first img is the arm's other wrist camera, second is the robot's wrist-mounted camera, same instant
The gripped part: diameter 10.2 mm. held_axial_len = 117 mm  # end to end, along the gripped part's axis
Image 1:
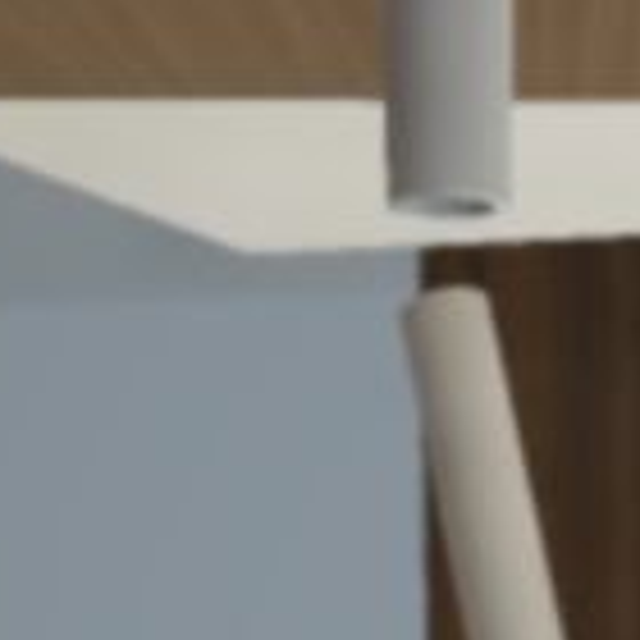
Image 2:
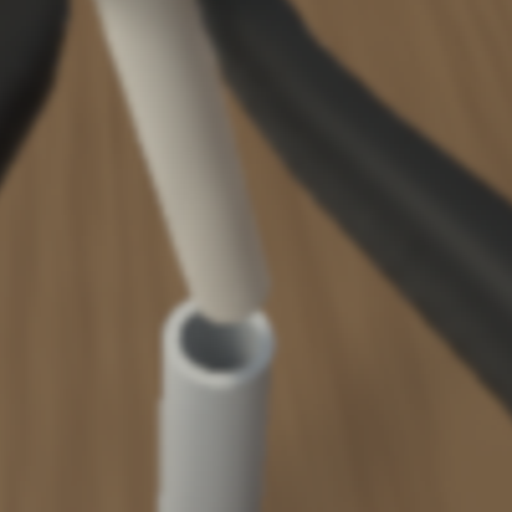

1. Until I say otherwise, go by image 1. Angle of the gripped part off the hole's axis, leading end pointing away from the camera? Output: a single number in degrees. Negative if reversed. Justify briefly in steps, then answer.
If it were straight, the gripped part would be seen about 82° from end-on
It's seen about 69° from end-on
Its tail end leans 82 - 69 = 13° toward the camera, so its leading end points away from the camera
=> 13
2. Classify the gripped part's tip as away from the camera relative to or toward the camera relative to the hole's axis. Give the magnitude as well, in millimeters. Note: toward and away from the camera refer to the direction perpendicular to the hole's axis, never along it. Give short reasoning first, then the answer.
Image 1: leading end at (441, 307), hole at (449, 207)
Image 2: leading end at (230, 285), hole at (218, 339)
Let g be the gap along the axis, d the offset away from image 1's camera, and s the offset to the right in image 1
s ≈ -1.1 mm
In image 1 it looks 10.7 mm out along the axis: 0.98 g + 0.21 d = 10.7
In image 2 it looks 6.4 mm out along the axis: 0.64 g + 0.76 d - 0.06 s = 6.4
Solving: g = 11.1 mm, d = -1.0 mm
=> toward, 1.0 mm
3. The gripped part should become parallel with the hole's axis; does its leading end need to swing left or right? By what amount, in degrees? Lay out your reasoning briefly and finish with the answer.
Leading end at (441, 307)
30 mm back along its center line: (497, 561)
If it were straight, that would be at (446, 570)
The difference has a component of 50.9 px right
At about 8.73 px/mm, that's 50.9 / 8.73 = 5.8 mm
Its tail end leans asin(5.8 / 30) = 11° that way, so its leading end points left
=> right, 11°
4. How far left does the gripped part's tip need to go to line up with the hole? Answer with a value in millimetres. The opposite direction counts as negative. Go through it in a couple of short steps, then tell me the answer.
Leading end at (441, 307), hole at (449, 207)
Gap along the axis ≈ 11.2 mm
Pushed straight in, it lands at (440, 205)
Its miss has a component of 9.5 px left
Scale that way ≈ 8.85 px/mm
Offset = 9.5 / 8.85 = 1.1 mm
=> -1.1
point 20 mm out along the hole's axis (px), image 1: (452, 386)
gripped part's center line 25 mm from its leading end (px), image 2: (198, 175)
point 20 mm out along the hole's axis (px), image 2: (224, 227)
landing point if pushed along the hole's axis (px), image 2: (227, 346)
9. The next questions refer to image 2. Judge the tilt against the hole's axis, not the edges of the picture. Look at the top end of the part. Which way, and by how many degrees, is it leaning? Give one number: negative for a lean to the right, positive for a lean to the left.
+10°
